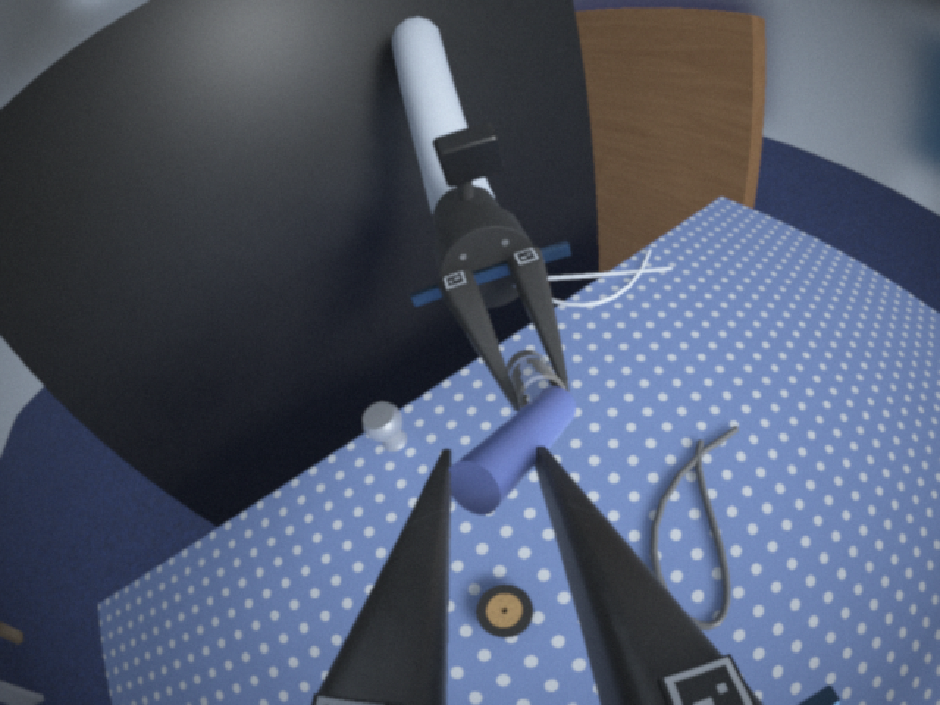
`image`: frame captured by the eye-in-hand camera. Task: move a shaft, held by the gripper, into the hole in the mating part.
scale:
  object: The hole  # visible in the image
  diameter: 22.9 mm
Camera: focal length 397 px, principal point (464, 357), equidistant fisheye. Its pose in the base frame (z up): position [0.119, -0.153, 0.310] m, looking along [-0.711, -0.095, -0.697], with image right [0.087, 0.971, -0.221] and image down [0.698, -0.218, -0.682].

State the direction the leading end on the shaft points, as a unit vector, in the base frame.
[-0.70, 0.48, -0.53]
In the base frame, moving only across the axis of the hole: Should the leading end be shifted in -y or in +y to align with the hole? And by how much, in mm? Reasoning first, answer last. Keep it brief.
Move right ≈ -5.9 mm, along [0.10, 0.97, -0.21]
Move down in the image ≈ -1.9 mm, along [0.54, -0.23, -0.81]
y: -5.9 × 0.97 + -1.9 × -0.23 = -5.3 mm
Answer: -y, 5.3 mm
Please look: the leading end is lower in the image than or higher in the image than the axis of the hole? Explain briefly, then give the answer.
Leading end at (556, 406), hole at (543, 398)
Gap along the axis ≈ 7.2 mm
Pushed straight in, it lands at (553, 402)
Its miss has a component of 3.3 px down in the image
Scale that way ≈ 1.74 px/mm
Offset = 3.3 / 1.74 = 1.9 mm
Answer: lower
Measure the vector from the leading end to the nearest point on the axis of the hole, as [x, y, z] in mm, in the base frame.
[-1.6, -5.3, 2.8]
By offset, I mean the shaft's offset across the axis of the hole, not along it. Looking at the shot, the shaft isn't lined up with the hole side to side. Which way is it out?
Right
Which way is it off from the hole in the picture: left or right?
Right
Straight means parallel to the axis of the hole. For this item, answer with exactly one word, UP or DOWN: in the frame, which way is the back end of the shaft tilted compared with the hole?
DOWN
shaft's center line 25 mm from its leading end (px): (539, 423)
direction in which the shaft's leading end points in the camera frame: [0.53, -0.23, 0.82]
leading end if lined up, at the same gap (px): (545, 403)
